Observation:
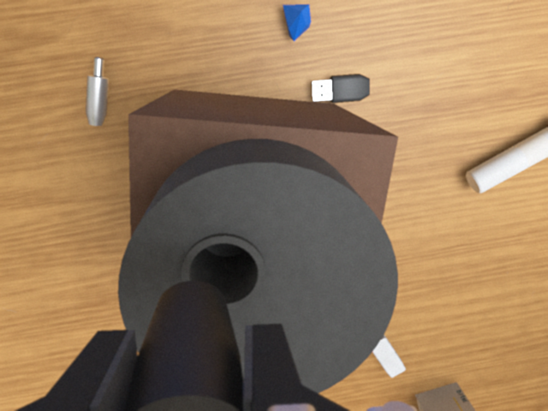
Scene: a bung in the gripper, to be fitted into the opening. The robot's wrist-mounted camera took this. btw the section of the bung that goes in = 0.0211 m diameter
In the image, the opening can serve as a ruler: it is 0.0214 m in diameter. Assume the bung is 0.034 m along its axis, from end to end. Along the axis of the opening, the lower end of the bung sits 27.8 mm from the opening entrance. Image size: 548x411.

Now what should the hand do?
Swing the bung's tail end 4 degrees to the left and 7 degrees nearer to the camera, pivoting on its tip. Move the bung 7.3 mm to the right and 5.3 mm further from the camera. Then slide it straight in.

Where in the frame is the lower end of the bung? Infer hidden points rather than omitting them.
[192, 308]

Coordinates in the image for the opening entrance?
[223, 274]

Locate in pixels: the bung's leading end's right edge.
[226, 309]

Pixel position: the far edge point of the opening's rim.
[219, 304]

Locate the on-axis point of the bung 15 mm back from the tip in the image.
[189, 356]

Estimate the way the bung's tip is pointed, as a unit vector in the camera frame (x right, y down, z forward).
[-0.13, -0.46, 0.88]

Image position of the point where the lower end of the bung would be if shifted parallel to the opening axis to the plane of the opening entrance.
[201, 256]
